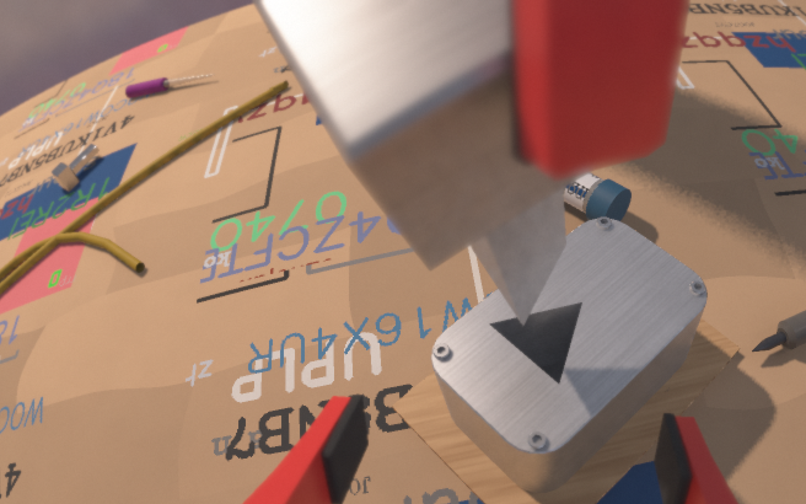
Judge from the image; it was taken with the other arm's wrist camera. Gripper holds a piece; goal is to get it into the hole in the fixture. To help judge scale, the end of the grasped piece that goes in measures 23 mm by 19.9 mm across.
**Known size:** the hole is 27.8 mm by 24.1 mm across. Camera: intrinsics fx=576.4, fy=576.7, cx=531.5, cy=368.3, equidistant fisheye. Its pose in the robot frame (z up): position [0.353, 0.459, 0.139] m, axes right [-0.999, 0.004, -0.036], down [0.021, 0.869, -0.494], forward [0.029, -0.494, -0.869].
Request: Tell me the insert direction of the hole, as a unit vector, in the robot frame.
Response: [0.00, 0.00, -1.00]

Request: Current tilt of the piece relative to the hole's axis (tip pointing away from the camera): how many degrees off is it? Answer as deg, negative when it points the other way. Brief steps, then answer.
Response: If it were straight, the piece would be seen about 39° from end-on
It's seen about 19° from end-on
Its upper end leans 39 - 19 = 20° nearer to the camera, so its tip points further from the camera
Answer: 20

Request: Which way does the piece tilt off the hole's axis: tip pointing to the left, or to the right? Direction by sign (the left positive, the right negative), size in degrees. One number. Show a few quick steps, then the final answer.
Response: Tip at (521, 274)
50 mm back along its center line: (491, 180)
If it were straight, that would be at (507, 101)
The difference has a component of 17.6 px to the left
At about 5.88 px/mm, that's 17.6 / 5.88 = 3.0 mm
Its upper end leans asin(3.0 / 50) = 3° that way, so its tip points to the right
Answer: -3

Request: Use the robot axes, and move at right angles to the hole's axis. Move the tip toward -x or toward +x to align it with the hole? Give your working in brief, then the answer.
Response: Move to the right ≈ 4.9 mm, along [-1.00, -0.04, 0.00]
Move further from the camera ≈ -1.6 mm, along [0.04, -1.00, 0.00]
x: 4.9 × -1.0 + -1.6 × 0.04 = -5.0 mm
Answer: -x

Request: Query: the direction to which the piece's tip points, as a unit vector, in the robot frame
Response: [-0.04, -0.36, -0.93]

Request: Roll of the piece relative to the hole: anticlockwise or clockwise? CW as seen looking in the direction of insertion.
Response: Clockwise

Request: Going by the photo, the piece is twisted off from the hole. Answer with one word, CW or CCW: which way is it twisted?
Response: CW

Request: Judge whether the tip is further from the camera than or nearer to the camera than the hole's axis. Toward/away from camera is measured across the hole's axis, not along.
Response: Further

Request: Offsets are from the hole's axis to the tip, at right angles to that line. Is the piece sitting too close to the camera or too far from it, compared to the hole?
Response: Too far
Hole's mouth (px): (543, 335)
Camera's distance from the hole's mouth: 16.1 cm
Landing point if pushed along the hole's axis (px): (525, 331)
